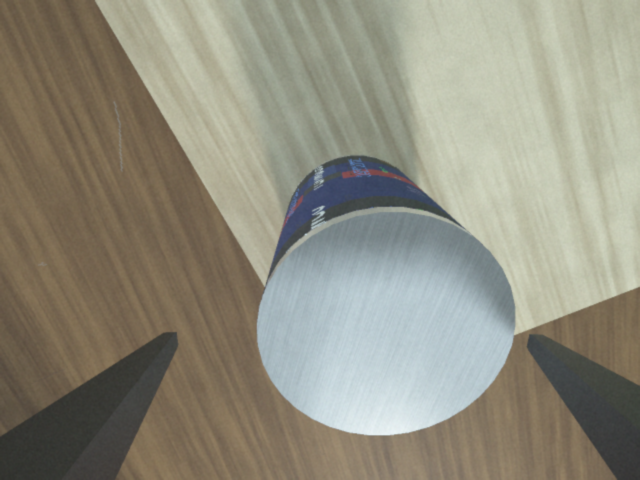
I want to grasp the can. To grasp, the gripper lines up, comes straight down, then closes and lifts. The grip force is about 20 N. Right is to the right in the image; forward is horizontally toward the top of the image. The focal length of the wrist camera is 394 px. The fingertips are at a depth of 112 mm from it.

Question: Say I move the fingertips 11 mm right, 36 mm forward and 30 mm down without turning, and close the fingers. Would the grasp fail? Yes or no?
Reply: Yes

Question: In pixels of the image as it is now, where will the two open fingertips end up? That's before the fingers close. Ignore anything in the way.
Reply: (227, 190) and (533, 193)
